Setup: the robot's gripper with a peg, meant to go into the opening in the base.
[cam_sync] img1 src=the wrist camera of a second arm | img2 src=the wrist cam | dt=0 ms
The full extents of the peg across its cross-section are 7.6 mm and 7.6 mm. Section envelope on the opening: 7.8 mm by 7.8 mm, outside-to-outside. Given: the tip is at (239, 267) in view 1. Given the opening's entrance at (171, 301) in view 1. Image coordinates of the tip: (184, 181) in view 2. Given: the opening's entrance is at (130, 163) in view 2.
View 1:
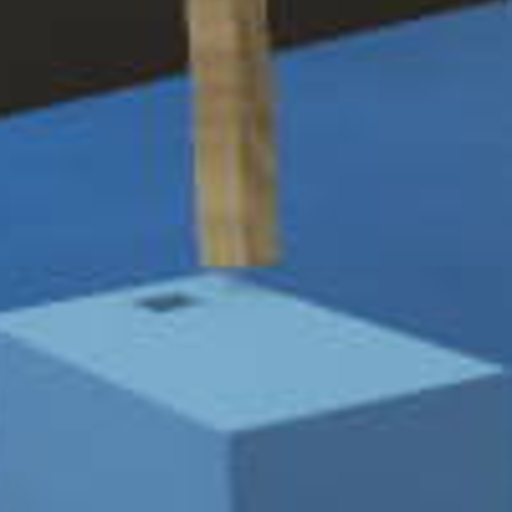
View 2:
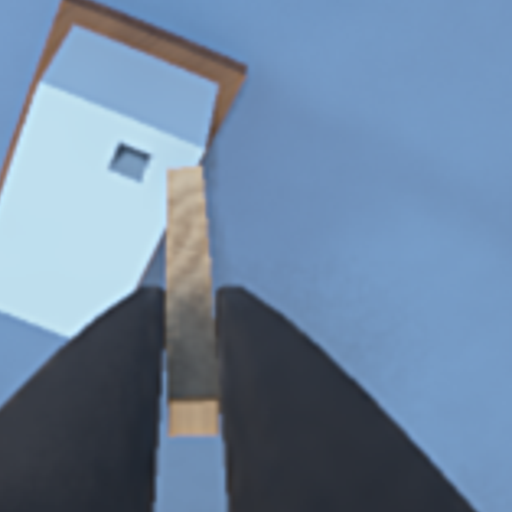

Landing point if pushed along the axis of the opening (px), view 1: (240, 283)
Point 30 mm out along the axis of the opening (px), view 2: (102, 245)
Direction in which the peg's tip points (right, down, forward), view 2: [-0.03, -0.59, 0.81]
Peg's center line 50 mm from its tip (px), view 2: (190, 321)
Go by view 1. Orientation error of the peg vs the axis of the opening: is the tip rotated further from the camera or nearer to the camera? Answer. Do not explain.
Nearer
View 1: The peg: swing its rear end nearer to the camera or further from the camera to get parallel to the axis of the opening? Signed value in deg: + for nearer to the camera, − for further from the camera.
10
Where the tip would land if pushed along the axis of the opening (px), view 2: (185, 176)
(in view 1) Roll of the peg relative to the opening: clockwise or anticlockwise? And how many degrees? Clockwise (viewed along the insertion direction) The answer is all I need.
Anticlockwise, 24°
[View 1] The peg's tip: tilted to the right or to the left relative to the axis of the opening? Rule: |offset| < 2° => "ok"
ok
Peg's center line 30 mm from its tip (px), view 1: (228, 44)
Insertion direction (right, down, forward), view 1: [0.07, 0.99, 0.15]
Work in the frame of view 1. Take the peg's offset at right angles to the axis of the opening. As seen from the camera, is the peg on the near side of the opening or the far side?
far
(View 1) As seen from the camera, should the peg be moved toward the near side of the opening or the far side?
near
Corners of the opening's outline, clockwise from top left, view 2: (119, 142), (153, 156), (140, 184), (107, 170)
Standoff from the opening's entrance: 2.3 mm
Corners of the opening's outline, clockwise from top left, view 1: (131, 301), (182, 291), (212, 302), (159, 312)
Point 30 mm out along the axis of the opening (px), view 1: (156, 76)
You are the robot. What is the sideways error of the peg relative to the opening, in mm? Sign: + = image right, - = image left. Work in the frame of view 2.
+12.2 mm
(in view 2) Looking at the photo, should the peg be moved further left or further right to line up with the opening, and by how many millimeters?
Further left, 12.2 mm
